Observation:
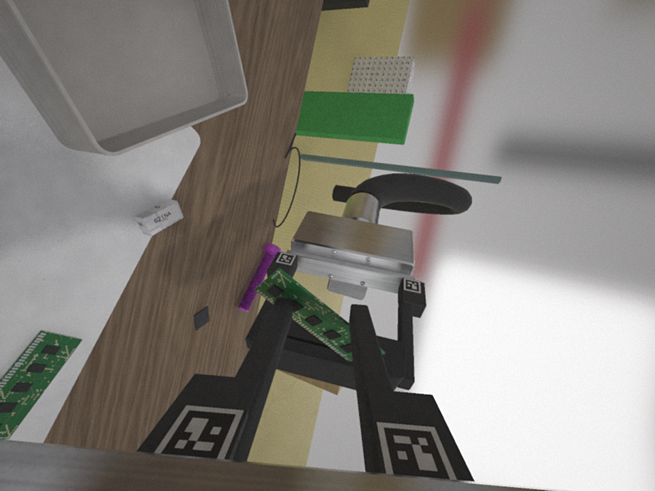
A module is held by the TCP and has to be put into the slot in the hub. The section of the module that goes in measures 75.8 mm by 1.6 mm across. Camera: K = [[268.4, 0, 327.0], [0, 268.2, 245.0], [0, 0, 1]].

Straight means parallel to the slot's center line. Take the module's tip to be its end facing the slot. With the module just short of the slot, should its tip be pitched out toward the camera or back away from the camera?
Out toward the camera
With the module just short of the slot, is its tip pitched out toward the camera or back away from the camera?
Back away from the camera
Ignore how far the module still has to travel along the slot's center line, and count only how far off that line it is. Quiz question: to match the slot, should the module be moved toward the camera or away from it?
Toward it
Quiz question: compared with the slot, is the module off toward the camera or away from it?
Away from it
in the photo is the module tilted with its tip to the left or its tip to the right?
left
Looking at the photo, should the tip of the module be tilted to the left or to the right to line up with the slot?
To the right.
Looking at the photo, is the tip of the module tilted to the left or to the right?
To the left.
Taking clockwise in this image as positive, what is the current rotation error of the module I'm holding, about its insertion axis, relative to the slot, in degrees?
+9°
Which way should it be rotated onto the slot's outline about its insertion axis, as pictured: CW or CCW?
CCW
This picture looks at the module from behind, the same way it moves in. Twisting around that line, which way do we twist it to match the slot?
Counterclockwise.
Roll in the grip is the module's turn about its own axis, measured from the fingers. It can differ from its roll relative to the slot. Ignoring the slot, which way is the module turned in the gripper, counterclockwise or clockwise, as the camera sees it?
It's turned clockwise in the gripper.
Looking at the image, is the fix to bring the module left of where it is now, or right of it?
The fix is to bring it right.
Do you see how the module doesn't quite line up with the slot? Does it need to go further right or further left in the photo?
It needs to go further right.
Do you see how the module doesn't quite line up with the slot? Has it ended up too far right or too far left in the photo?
It's ended up too far left.
